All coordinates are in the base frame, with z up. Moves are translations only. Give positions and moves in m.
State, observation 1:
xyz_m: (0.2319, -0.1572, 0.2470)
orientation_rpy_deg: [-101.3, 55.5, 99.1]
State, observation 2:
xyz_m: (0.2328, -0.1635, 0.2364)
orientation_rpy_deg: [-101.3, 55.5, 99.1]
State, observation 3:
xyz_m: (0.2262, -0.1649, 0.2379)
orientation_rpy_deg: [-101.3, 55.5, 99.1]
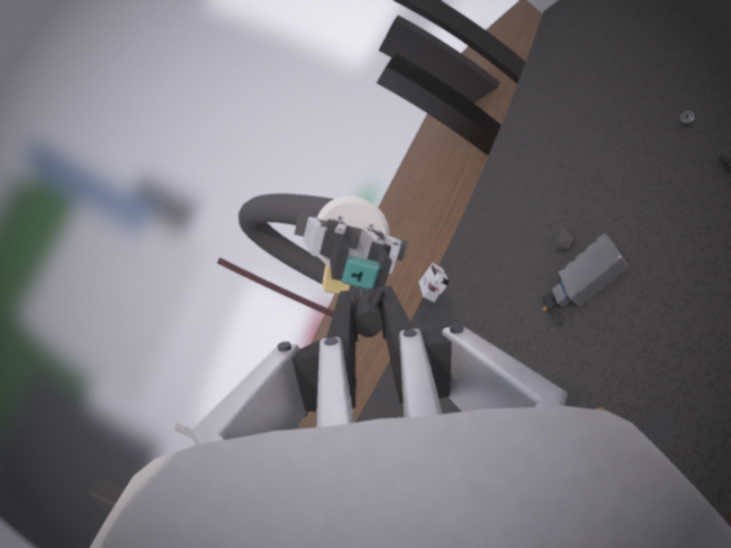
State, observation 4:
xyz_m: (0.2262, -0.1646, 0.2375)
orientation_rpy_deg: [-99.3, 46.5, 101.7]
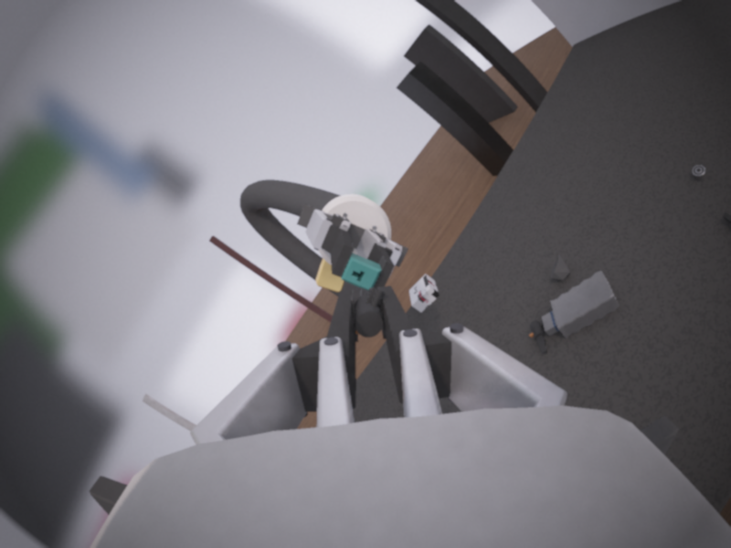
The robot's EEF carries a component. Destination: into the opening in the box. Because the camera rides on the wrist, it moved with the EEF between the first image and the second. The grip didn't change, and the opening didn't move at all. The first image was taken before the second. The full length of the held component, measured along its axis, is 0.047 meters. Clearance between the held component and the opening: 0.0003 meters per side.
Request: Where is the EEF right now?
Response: (0.2262, -0.1646, 0.2375)
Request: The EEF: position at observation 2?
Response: (0.2328, -0.1635, 0.2364)
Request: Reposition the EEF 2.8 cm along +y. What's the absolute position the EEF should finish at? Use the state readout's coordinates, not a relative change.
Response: (0.2262, -0.1366, 0.2375)
